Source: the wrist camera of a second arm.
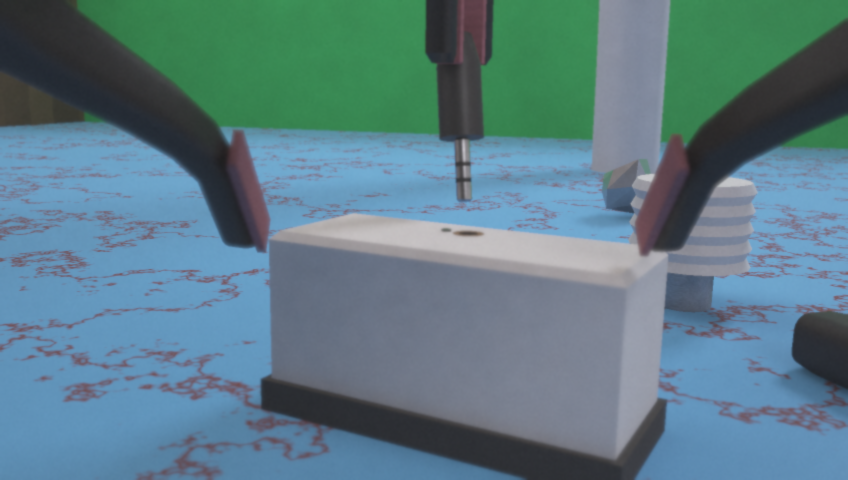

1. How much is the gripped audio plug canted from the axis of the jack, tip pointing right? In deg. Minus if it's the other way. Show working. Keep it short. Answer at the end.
Tip at (464, 201)
20 mm back along its center line: (460, 111)
If it were straight, that would be at (466, 109)
The difference has a component of 6.5 px left
At about 4.61 px/mm, that's 6.5 / 4.61 = 1.4 mm
Its back end leans asin(1.4 / 20) = 4° that way, so its tip points right
So: 4

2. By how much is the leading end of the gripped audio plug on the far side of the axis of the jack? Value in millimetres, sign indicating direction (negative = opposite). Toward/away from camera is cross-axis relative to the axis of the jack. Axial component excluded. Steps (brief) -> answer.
Tip at (464, 201), jack at (468, 233)
Gap along the axis ≈ 2.1 mm
Pushed straight in, it lands at (464, 211)
Its miss has a component of 22.0 px farther from the camera
Scale that way ≈ 0.83 px/mm
Offset = 22.0 / 0.83 = 26.5 mm
So: 26.5

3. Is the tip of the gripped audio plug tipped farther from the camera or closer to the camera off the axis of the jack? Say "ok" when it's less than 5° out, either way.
Closer
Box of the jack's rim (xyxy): [458, 231, 478, 235]
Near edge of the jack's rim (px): (468, 235)
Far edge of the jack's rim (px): (468, 231)
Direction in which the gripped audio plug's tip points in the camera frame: [0.04, 1.00, -0.04]
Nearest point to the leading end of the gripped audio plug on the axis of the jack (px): (468, 222)
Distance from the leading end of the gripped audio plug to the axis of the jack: 26.5 mm
